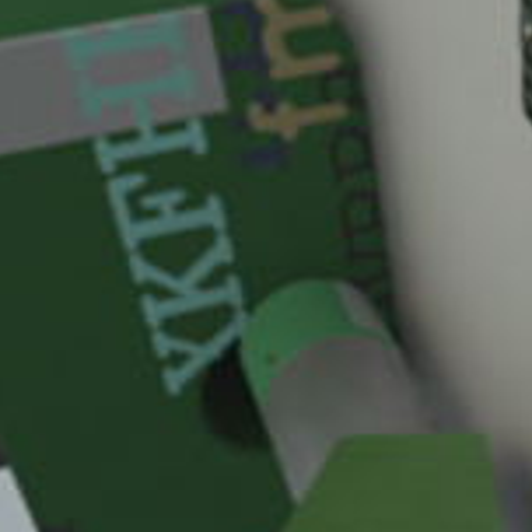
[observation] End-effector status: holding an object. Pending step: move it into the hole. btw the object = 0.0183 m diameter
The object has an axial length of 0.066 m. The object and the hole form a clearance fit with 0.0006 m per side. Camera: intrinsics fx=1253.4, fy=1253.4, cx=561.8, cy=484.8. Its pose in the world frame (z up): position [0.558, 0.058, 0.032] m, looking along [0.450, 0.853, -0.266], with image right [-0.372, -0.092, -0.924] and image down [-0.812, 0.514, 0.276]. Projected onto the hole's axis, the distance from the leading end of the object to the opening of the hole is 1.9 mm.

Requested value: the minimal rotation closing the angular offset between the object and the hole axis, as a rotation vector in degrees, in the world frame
[0, 0, 0]
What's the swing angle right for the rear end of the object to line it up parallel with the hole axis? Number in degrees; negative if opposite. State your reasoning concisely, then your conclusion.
Leading end at (312, 341)
10 mm back along its center line: (332, 384)
If it were straight, that would be at (332, 384)
The difference has a component of 0.0 px right
At about 8.26 px/mm, that's 0.0 / 8.26 = 0.0 mm
Its rear end leans asin(0.0 / 10) = 0° that way
Final answer: 0
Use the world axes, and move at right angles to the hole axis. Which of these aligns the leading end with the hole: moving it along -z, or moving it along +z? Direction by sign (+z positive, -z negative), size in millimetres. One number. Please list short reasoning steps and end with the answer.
Move right ≈ -6.6 mm, along [0.05, -0.15, -0.99]
Move to the far side ≈ 7.0 mm, along [-0.32, 0.94, -0.16]
z: -6.6 × -0.99 + 7.0 × -0.16 = 5.4 mm
Final answer: +5.4
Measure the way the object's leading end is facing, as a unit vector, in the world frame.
[0.95, 0.32, 0.00]
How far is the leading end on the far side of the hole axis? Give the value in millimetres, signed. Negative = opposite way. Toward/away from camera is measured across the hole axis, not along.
-7.0
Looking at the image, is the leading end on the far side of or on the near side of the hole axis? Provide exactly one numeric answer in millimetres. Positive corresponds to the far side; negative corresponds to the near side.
-7.0
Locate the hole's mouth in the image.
(278, 393)
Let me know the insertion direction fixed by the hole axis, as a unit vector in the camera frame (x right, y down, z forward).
[-0.38, -0.61, 0.70]
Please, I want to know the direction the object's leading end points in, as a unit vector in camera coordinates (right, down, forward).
[-0.38, -0.61, 0.70]
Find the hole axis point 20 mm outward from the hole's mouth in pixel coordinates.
(316, 485)
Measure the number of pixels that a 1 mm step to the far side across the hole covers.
6.2
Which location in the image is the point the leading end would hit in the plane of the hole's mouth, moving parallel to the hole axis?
(308, 333)
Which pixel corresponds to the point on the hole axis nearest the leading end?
(282, 401)
